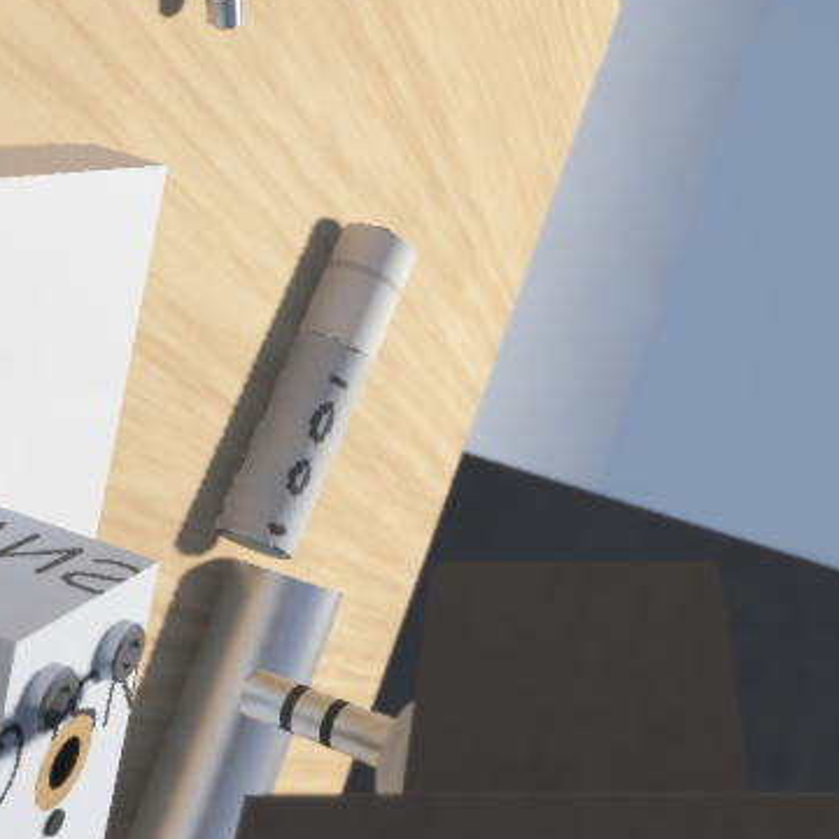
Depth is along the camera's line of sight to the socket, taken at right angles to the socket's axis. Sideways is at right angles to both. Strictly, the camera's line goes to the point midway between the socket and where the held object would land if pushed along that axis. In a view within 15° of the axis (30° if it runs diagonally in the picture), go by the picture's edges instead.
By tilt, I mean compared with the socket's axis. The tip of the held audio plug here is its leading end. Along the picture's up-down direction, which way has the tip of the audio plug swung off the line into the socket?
Upward
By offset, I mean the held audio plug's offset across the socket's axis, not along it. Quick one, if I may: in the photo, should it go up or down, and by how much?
Down, 9 mm
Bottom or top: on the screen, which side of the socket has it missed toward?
top
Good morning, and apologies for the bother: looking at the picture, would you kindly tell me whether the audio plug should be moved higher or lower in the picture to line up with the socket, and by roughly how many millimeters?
Lower, by 9 mm
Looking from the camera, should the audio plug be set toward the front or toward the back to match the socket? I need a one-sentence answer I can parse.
It should be set toward the front.
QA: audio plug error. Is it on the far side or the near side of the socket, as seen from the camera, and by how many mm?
Far side, 5 mm
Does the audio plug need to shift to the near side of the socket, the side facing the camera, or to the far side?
near
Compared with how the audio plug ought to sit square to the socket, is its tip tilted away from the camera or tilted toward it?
Away from the camera
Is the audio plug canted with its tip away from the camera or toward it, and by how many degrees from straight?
Tip away from the camera, 12°
